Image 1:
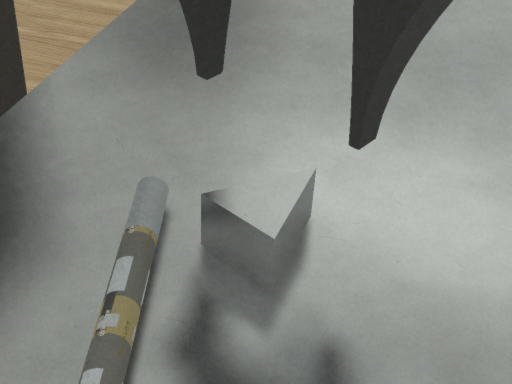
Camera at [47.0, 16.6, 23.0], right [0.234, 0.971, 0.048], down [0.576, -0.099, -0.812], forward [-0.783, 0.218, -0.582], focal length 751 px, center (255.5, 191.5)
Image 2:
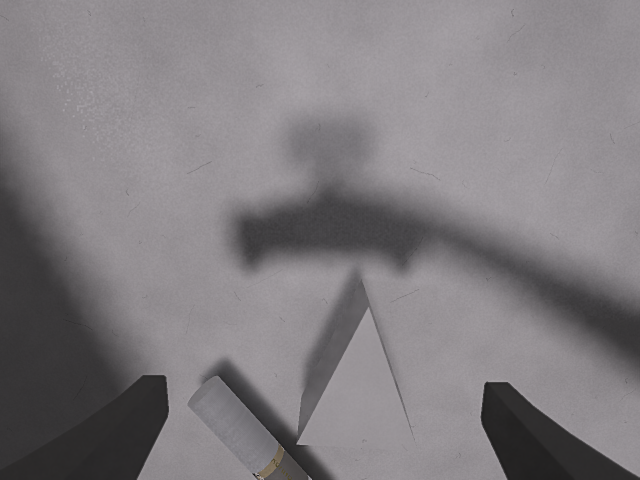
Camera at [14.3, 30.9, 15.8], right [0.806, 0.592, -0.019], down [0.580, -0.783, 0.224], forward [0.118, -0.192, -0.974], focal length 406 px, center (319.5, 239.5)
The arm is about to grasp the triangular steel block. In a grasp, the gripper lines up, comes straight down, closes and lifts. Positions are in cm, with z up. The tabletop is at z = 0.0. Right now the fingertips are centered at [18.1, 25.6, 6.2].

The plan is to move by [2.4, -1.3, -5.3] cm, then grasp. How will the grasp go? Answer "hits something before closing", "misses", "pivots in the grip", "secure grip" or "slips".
secure grip

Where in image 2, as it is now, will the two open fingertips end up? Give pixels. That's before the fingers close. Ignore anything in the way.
[250, 372] and [457, 376]

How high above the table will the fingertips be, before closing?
0.9 cm
